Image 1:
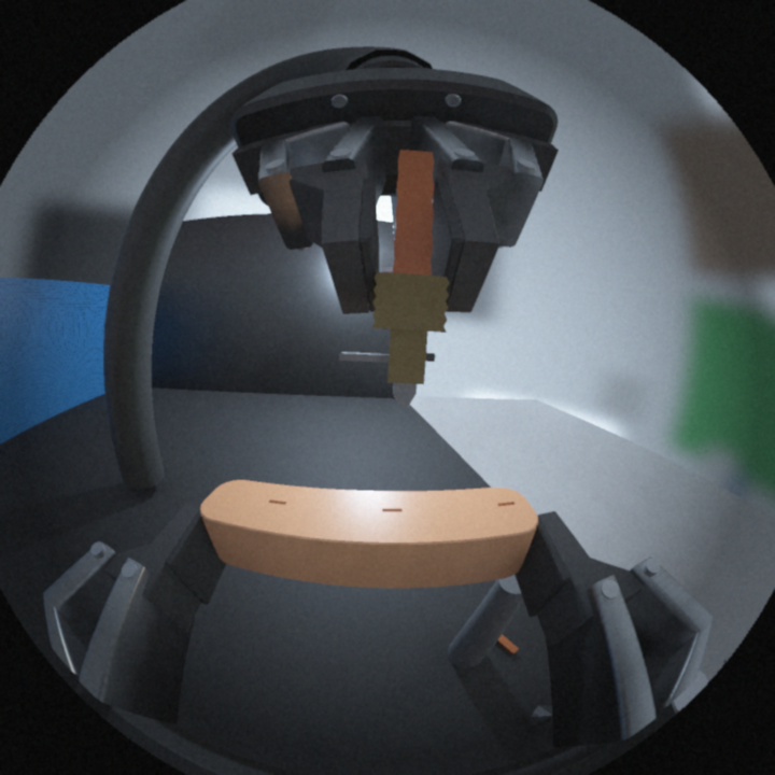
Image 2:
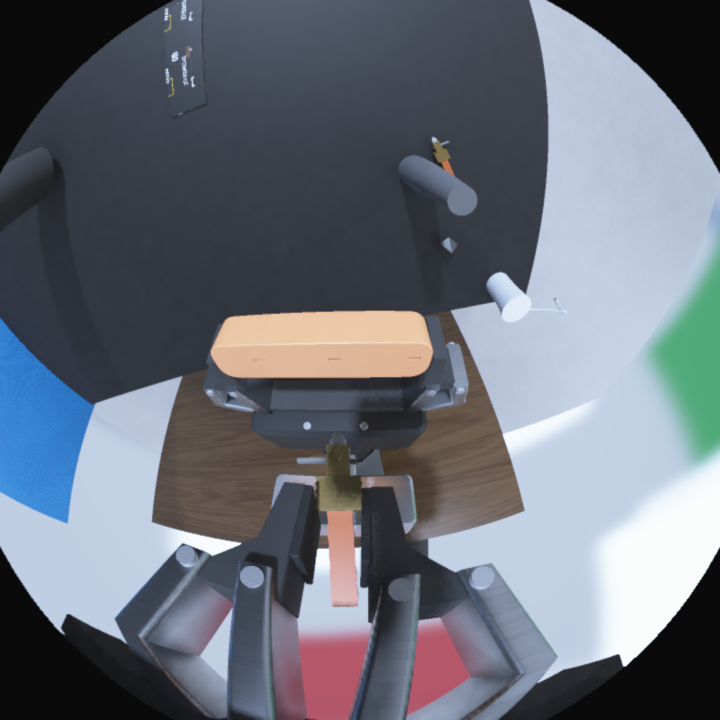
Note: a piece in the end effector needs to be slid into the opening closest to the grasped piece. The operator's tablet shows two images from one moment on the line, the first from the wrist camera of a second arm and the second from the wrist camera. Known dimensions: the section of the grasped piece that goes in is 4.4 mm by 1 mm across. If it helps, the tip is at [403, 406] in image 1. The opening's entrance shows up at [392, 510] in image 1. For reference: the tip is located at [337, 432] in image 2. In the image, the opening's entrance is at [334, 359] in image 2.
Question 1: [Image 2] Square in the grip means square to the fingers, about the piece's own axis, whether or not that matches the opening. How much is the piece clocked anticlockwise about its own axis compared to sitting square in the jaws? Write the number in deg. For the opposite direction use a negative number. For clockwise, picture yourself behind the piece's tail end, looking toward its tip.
0
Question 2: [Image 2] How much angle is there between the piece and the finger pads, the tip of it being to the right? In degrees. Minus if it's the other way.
-4
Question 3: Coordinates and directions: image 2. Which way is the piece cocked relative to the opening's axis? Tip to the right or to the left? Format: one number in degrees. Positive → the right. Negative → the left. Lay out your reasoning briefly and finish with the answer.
Tip at [337, 432]
50 mm back along its center line: [345, 599]
If it were straight, that would be at [335, 599]
The difference has a component of 9.6 px to the right
At about 3.91 px/mm, that's 9.6 / 3.91 = 2.5 mm
Its tail end leans asin(2.5 / 50) = 3° that way, so its tip points to the left
So: -3
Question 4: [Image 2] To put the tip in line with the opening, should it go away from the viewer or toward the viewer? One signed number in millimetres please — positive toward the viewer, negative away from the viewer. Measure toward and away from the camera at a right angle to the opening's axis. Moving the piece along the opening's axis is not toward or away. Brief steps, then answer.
Image 2: tip at [337, 432], opening at [334, 359]
Image 1: tip at [403, 406], opening at [392, 510]
Let g be the gap along the axis, d the offset away from image 2's camera, and s the offset to the right in image 2
s ≈ 2.2 mm
In image 2 it looks 22.3 mm out along the axis: 0.78 g + 0.62 d - 0.01 s = 22.3
In image 1 it looks 19.3 mm out along the axis: 0.79 g - 0.61 d - 0.06 s = 19.3
Solving: g = 26.6 mm, d = 2.6 mm
So: +2.6
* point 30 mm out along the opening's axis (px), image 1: [393, 385]
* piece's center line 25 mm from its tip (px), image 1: [411, 272]
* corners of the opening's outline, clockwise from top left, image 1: [382, 508], [402, 508], [402, 511], [381, 511]
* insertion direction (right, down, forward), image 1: [0.00, 0.98, 0.20]
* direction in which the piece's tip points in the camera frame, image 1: [-0.05, 0.98, 0.21]
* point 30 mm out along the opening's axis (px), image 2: [330, 440]
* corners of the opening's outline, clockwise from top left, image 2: [327, 358], [341, 358], [341, 360], [328, 360]
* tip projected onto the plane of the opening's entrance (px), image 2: [340, 364]
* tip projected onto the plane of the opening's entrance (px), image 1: [400, 517]
